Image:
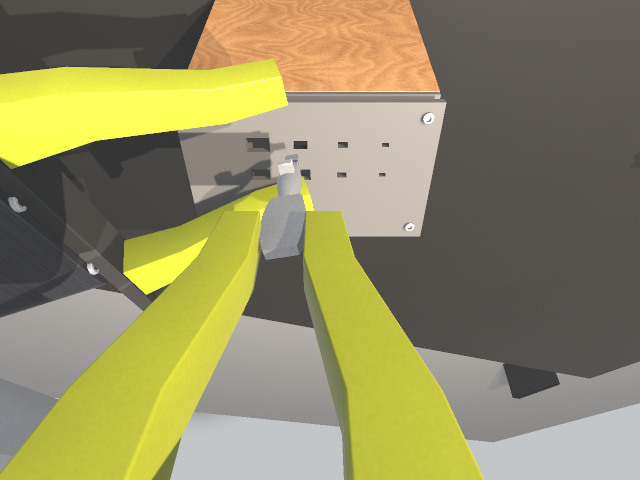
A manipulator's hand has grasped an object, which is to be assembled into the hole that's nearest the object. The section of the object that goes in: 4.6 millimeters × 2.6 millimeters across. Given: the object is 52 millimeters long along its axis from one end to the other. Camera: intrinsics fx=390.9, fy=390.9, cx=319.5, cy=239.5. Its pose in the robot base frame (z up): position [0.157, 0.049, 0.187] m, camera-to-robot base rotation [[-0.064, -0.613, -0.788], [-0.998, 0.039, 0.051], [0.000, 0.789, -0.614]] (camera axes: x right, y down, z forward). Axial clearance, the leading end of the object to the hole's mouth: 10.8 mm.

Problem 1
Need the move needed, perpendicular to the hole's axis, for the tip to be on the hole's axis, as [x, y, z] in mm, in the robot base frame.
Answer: [-0.4, -2.2, 0.1]
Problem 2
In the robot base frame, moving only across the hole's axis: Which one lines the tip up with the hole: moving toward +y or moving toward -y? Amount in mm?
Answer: 2.2 mm -y
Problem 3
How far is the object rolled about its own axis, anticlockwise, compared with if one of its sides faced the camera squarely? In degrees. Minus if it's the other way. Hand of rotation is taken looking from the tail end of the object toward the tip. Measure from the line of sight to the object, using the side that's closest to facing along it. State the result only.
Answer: 20
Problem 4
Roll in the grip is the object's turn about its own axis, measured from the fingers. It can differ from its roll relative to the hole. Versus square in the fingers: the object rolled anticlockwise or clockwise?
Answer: anticlockwise
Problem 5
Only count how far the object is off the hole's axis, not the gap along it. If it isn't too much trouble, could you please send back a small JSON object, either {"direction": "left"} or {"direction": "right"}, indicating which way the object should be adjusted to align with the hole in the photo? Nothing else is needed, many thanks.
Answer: {"direction": "right"}
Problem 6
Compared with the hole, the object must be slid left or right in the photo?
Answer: Right
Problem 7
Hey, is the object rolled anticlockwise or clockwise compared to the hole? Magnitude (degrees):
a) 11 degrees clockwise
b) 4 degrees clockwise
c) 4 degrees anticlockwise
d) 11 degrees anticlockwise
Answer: d
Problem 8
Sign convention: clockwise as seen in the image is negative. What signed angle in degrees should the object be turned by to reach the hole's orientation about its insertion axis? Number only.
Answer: -11
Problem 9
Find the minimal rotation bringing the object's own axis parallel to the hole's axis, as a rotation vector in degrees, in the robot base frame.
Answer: [0, 0, 0]
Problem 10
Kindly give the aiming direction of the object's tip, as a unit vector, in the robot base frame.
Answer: [-0.25, 0.02, -0.97]
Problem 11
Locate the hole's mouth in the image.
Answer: (300, 145)
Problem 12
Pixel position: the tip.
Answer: (292, 157)
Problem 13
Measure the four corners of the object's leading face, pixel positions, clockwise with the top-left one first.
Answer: (287, 155), (297, 153), (298, 159), (288, 160)
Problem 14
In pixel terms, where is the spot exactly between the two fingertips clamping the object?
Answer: (283, 228)
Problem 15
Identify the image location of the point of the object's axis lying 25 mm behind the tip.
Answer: (288, 194)
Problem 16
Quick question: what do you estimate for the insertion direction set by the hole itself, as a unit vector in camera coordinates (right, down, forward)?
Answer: [0.00, -0.61, 0.79]
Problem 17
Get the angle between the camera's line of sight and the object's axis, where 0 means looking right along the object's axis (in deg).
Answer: 26
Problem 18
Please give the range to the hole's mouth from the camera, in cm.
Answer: 15.0 cm
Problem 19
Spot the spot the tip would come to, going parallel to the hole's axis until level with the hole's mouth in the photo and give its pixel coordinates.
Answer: (294, 144)
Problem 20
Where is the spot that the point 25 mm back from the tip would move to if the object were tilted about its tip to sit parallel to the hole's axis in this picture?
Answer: (288, 194)
